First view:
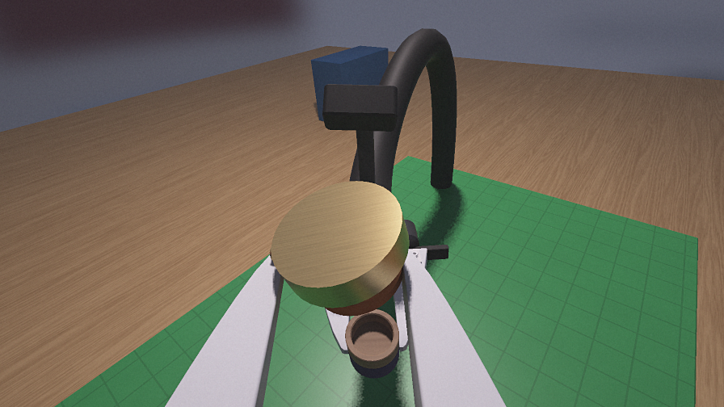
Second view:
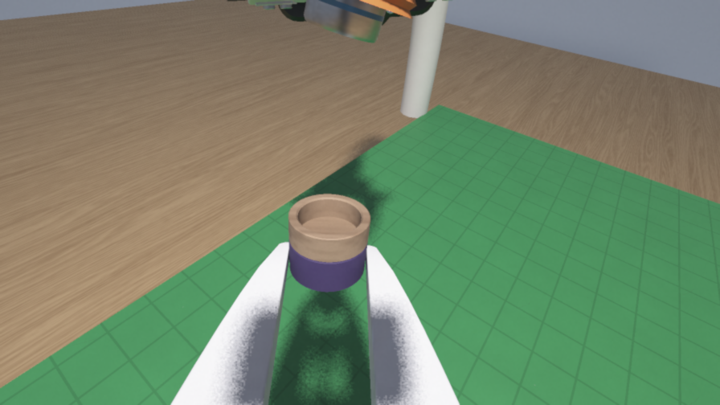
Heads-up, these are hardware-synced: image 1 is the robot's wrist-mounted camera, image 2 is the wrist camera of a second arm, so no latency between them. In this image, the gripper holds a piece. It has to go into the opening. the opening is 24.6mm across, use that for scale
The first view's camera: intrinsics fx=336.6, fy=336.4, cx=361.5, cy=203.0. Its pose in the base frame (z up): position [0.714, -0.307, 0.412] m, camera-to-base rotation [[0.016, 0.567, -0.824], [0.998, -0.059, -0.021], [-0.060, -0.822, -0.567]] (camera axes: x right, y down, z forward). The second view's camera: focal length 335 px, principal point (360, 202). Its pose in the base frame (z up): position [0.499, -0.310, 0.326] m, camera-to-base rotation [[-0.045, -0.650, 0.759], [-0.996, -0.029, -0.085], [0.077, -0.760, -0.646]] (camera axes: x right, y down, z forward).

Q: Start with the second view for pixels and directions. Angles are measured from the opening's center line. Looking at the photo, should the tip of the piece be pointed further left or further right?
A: It should be pointed further right.
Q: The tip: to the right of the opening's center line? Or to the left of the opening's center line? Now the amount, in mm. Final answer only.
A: Right, 0.3 mm
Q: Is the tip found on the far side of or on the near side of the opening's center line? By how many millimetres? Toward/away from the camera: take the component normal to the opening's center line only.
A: Far side, 7.2 mm
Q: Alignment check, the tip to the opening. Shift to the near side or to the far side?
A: Near side
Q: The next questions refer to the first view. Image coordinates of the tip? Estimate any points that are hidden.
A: (363, 284)
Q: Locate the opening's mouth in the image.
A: (371, 333)
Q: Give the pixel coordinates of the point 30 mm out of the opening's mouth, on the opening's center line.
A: (368, 307)
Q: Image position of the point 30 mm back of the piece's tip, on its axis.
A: (342, 241)
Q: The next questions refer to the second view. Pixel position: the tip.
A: (340, 30)
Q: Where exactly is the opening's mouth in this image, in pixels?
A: (330, 214)
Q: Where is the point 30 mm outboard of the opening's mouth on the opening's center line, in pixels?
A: (333, 140)
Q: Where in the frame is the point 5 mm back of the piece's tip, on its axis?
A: (344, 13)
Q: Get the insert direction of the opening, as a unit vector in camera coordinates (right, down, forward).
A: [-0.09, 0.85, 0.52]
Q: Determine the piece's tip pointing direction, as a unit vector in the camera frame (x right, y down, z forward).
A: [-0.29, 0.82, 0.49]
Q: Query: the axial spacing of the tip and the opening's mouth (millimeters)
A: 63.1 mm
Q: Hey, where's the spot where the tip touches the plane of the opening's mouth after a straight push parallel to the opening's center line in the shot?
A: (331, 204)
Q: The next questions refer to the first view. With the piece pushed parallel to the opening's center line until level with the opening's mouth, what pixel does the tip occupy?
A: (371, 345)
